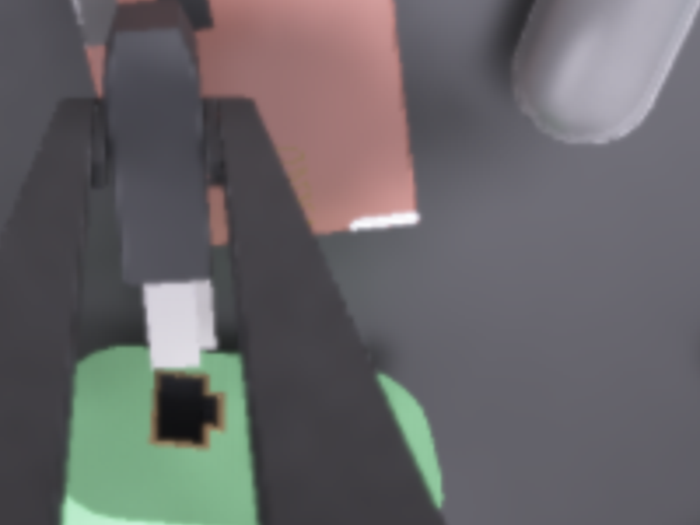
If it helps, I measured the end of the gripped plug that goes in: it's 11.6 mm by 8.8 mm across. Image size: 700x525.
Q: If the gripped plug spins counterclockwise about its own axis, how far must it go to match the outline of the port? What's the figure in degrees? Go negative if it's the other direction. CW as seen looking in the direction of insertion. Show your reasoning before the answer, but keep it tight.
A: Across its tip, its midline runs from [144, 340] to [206, 336]
Matched to the port, that would run from [144, 338] to [206, 337]
So it's rolled about 3° counterclockwise
Answer: -3

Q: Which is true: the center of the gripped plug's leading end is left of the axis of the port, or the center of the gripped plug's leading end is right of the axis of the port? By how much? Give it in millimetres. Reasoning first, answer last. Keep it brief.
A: Tip at [175, 338], port at [180, 408]
Gap along the axis ≈ 13.9 mm
Pushed straight in, it lands at [170, 408]
Its miss has a component of 10.7 px left
Scale that way ≈ 6.75 px/mm
Offset = 10.7 / 6.75 = 1.6 mm
Answer: Left, 1.6 mm

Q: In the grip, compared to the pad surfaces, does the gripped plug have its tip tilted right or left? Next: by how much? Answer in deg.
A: Right, 4°

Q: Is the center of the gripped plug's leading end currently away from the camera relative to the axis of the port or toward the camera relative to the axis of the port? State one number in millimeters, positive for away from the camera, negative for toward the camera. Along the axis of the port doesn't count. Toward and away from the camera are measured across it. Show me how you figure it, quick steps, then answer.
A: Tip at [175, 338], port at [180, 408]
Gap along the axis ≈ 13.9 mm
Pushed straight in, it lands at [170, 408]
Its miss has a component of 1.4 px toward the camera
Scale that way ≈ 5.53 px/mm
Offset = 1.4 / 5.53 = 0.3 mm
Answer: -0.3

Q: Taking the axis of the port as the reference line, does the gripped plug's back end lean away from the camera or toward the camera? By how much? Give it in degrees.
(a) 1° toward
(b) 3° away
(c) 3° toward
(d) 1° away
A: b

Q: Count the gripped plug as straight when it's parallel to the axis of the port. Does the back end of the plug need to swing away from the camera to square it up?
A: No

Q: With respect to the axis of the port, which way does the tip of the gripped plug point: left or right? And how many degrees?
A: Right, 7°

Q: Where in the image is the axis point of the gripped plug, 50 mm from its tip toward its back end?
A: [147, 18]

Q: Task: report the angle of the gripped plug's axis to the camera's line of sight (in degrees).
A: 48°

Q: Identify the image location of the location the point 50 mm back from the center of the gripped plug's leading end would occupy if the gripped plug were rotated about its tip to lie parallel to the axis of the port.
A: [198, 28]
